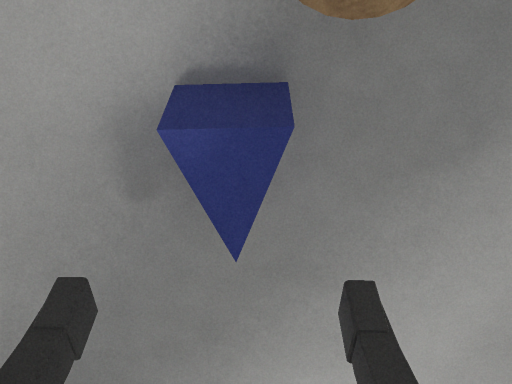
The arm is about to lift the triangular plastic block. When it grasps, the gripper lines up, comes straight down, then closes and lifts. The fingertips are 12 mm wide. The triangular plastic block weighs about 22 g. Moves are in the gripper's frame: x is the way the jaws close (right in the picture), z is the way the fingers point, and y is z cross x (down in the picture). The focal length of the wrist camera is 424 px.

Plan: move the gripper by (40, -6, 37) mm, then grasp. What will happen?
A finger hits the triangular plastic block on the way in.

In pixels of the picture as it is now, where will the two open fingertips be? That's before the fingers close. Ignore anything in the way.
(240, 200) and (442, 203)

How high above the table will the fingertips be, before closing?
9 mm

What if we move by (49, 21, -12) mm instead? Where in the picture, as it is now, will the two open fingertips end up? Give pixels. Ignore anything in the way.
(266, 377) and (507, 380)

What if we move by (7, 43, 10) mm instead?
(148, 352) and (341, 354)

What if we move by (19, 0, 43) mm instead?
(181, 202) and (372, 204)
